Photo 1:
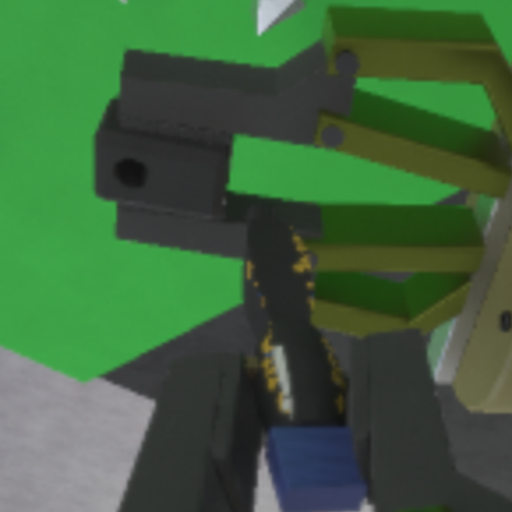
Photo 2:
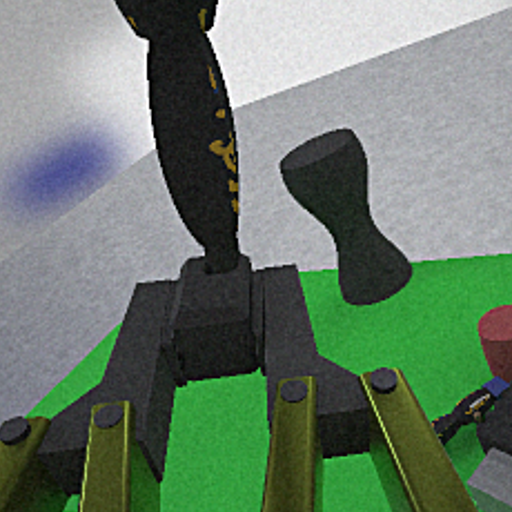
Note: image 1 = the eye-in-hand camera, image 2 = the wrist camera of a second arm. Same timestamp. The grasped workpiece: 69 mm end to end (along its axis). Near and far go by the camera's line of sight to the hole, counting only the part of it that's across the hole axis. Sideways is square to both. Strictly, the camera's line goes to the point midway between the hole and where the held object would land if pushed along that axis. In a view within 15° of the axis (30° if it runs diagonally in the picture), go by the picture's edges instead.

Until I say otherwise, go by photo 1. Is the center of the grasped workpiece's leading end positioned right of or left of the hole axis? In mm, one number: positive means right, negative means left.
23.5
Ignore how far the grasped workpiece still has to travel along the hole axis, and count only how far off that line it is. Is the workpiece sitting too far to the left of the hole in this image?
No
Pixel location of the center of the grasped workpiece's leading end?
(260, 212)
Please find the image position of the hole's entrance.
(131, 173)
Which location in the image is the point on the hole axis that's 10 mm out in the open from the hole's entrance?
(121, 201)
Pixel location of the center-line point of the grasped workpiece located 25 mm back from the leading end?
(278, 294)
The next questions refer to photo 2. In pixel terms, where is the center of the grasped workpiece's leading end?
(225, 265)
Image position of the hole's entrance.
(215, 266)
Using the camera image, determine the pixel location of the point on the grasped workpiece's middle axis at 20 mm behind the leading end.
(201, 155)
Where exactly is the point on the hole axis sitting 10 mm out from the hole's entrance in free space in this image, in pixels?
(206, 224)
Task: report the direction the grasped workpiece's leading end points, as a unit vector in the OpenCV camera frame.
[0.02, 0.71, 0.70]
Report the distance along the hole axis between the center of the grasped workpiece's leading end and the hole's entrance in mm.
14.6 mm
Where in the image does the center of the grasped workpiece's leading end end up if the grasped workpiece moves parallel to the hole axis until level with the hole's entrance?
(240, 334)
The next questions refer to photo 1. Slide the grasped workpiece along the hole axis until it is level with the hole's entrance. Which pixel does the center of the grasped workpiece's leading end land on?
(265, 172)
